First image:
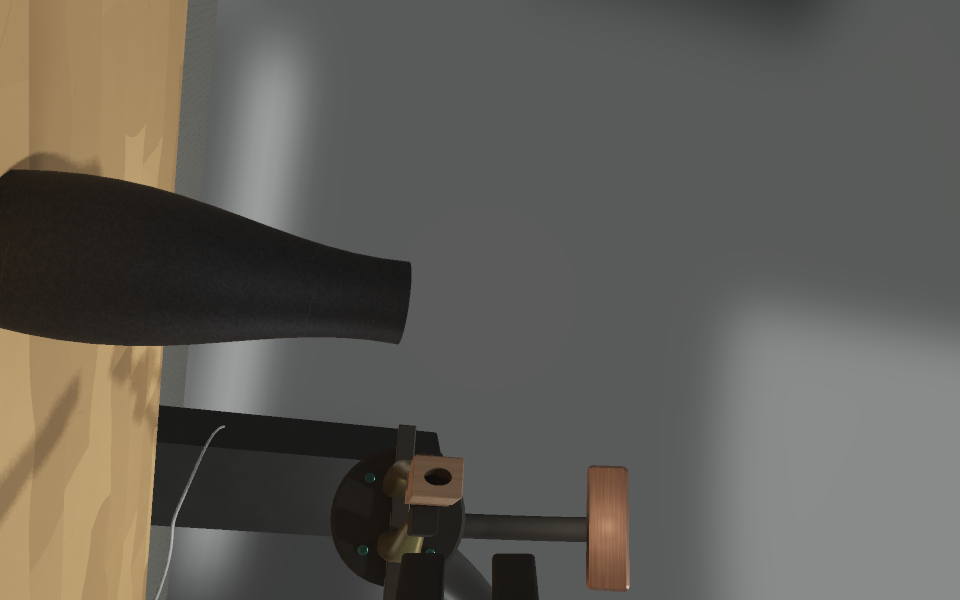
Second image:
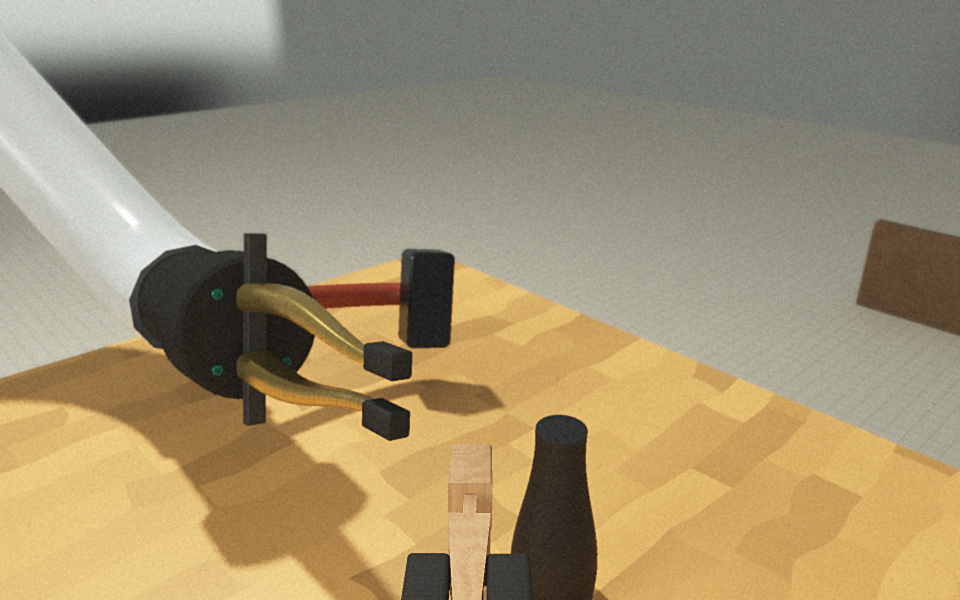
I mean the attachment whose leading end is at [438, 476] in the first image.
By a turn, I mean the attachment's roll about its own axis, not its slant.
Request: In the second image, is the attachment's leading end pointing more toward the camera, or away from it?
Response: Away
